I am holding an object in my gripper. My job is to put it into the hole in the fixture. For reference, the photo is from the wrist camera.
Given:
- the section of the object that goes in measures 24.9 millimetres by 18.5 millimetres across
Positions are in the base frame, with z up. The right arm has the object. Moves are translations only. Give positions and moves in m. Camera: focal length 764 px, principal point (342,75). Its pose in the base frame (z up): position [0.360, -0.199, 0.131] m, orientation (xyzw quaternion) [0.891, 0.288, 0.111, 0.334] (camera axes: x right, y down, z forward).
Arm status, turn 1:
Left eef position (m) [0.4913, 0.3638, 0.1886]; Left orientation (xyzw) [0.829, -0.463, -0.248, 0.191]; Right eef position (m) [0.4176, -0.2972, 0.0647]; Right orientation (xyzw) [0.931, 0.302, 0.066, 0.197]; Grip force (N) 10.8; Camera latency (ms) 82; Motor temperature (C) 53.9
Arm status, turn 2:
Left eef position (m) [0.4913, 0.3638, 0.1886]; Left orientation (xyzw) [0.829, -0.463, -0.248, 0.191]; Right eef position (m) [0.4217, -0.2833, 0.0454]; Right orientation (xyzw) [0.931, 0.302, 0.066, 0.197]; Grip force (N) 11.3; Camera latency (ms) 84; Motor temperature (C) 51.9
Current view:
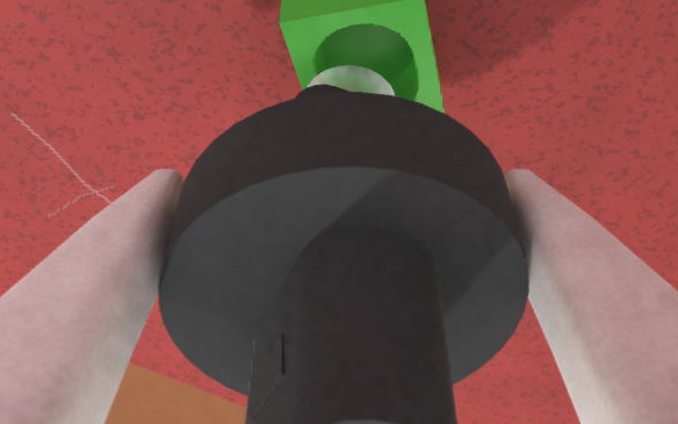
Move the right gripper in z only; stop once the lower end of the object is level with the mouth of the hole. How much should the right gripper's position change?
[0.0000, 0.0000, -0.0057]
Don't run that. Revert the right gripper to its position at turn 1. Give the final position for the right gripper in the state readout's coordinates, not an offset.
[0.4176, -0.2972, 0.0647]
